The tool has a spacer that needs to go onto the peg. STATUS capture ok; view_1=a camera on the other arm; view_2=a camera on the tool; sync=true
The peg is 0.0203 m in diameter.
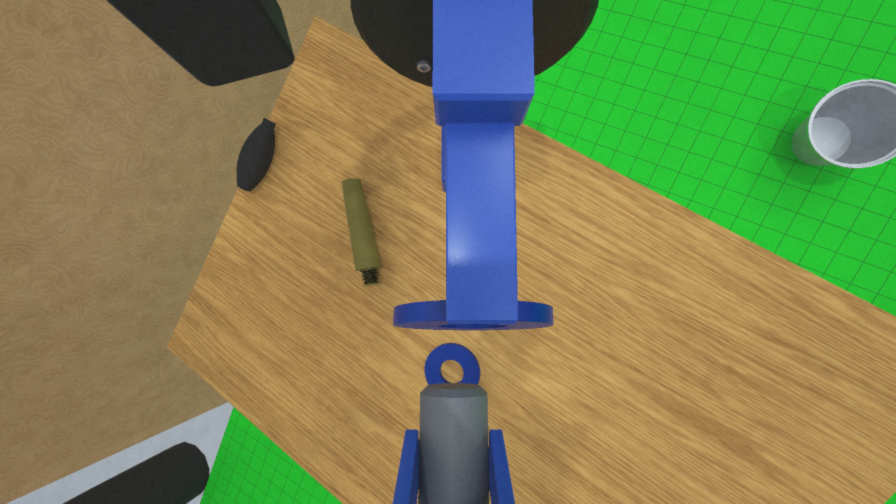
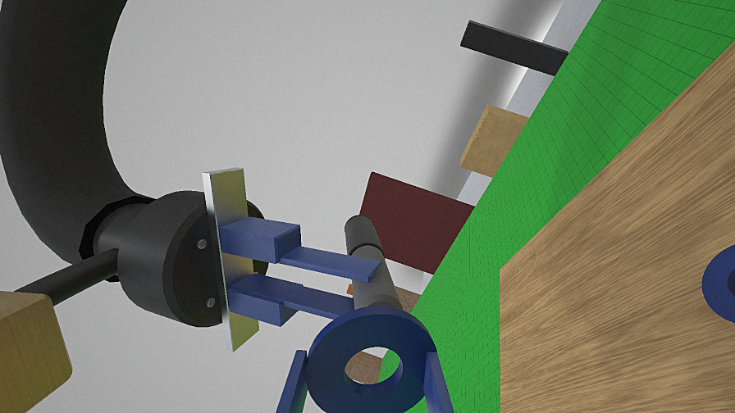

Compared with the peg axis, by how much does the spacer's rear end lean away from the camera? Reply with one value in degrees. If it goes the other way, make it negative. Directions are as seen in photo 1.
1

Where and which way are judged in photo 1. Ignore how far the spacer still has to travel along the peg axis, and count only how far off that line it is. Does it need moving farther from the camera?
Yes.

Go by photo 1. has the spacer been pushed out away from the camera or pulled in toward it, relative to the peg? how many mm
pulled in toward the camera, 5.4 mm
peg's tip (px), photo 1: [453, 385]
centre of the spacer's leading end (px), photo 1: [472, 326]
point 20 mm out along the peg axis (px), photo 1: [453, 318]
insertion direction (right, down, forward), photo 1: [0.00, 0.98, -0.21]
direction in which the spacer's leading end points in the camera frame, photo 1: [0.00, 0.97, -0.23]
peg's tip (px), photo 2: [380, 318]
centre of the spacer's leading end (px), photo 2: [371, 361]
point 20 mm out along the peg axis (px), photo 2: [388, 352]
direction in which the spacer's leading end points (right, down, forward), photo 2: [-0.14, -0.29, 0.95]
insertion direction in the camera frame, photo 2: [-0.12, -0.29, 0.95]
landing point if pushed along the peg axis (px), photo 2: [367, 330]
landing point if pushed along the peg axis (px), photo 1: [473, 388]

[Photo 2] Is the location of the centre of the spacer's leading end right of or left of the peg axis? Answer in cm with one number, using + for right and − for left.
-0.64

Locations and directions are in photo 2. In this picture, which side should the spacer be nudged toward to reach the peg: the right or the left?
It should be nudged toward the right.

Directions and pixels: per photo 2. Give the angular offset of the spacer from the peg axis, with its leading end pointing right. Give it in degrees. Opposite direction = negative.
-1
